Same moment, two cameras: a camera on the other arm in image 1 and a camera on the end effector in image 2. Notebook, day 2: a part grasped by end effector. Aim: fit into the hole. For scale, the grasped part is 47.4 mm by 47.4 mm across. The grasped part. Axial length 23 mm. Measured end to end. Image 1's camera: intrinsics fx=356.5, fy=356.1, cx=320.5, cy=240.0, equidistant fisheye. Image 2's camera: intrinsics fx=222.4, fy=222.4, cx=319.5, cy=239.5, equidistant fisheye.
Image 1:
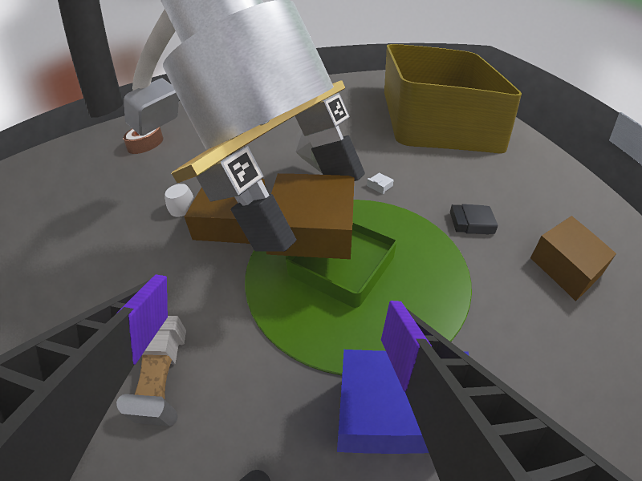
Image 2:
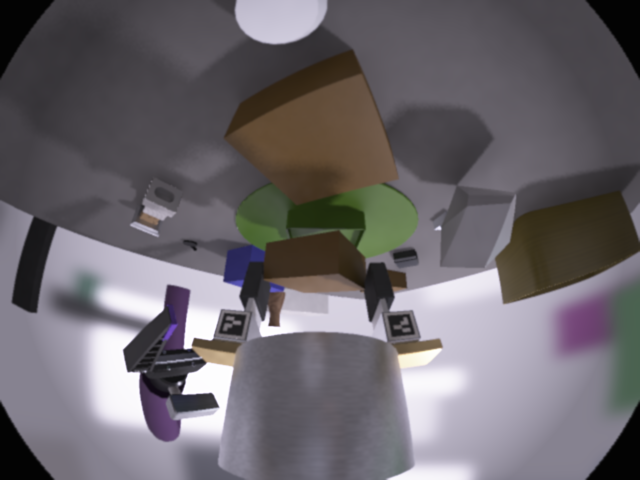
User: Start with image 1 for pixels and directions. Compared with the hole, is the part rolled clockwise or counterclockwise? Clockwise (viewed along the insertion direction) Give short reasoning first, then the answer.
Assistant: Across its leading end, its midline runs from (274, 225) to (352, 229)
Matched to the hole, that would run from (281, 214) to (346, 242)
So it's rolled about 28° counterclockwise
So: Counterclockwise
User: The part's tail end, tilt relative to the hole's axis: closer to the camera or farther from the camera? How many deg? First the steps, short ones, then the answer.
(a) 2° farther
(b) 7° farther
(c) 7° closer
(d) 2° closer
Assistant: Leading end at (312, 227)
20 mm back along its center line: (311, 202)
If it were straight, that would be at (311, 201)
The difference has a component of 0.8 px closer to the camera
At about 1.08 px/mm, that's 0.8 / 1.08 = 0.7 mm
Its tail end leans asin(0.7 / 20) = 2° that way, so its leading end points farther from the camera
So: d
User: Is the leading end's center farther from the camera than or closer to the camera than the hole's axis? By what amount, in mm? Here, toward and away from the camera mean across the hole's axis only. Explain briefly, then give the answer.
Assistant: Image 1: leading end at (312, 227), hole at (342, 249)
Image 2: leading end at (318, 250), hole at (325, 244)
Let g be the gap along the axis, d the offset away from image 1's camera, and s the offset to the right in image 1
s ≈ -18.0 mm
In image 1 it looks 12.4 mm out along the axis: 0.7 g + 0.71 d + 0.04 s = 12.4
In image 2 it looks 4.0 mm out along the axis: 0.92 g - 0.2 d + 0.33 s = 4.0
Solving: g = 12.2 mm, d = 6.4 mm
So: Farther, 6.4 mm
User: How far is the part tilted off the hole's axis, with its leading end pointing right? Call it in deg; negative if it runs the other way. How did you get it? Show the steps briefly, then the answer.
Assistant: Leading end at (312, 227)
20 mm back along its center line: (311, 202)
If it were straight, that would be at (311, 201)
The difference has a component of 0.1 px right
At about 1.76 px/mm, that's 0.1 / 1.76 = 0.1 mm
Its tail end leans asin(0.1 / 20) = 0° that way
So: 0
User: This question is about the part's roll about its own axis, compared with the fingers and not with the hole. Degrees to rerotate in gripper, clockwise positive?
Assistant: +28°
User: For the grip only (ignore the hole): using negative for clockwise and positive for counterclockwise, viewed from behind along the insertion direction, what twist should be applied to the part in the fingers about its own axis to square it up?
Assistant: -28°
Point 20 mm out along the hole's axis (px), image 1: (343, 224)
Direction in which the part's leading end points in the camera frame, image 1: [0.02, 0.70, 0.72]
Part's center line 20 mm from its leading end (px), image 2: (317, 281)
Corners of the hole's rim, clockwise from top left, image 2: (287, 228), (364, 230), (353, 256), (294, 255)
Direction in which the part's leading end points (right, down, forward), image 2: [0.04, -0.92, 0.38]
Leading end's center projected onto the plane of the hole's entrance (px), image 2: (319, 233)
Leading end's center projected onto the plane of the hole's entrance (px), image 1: (313, 242)
